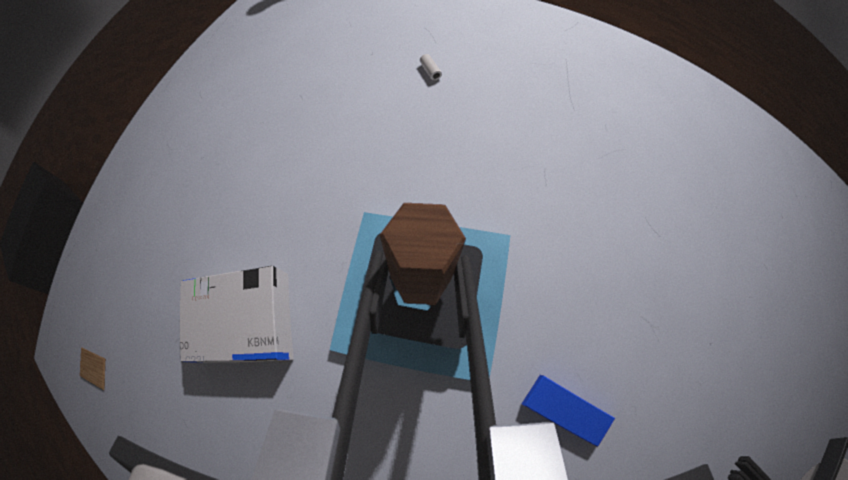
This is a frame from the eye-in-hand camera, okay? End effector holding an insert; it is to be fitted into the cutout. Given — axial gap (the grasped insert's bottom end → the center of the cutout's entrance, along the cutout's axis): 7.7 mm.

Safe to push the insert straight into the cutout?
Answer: Not yet. Tilt the insert's tail end 5 degrees left and 3 degrees down in the image, pivoting on its tip. Roll it 9 degrees clockwise, as seen from its tail end. Shift the insert 2.0 mm left. Then slide it straight in.
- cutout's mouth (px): (417,282)
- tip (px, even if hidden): (420,279)
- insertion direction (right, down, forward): [0.06, 0.33, 0.94]
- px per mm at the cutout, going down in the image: 2.2
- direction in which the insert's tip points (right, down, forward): [-0.02, 0.38, 0.92]
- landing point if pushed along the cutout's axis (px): (422,282)
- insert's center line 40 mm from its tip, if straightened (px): (411,251)
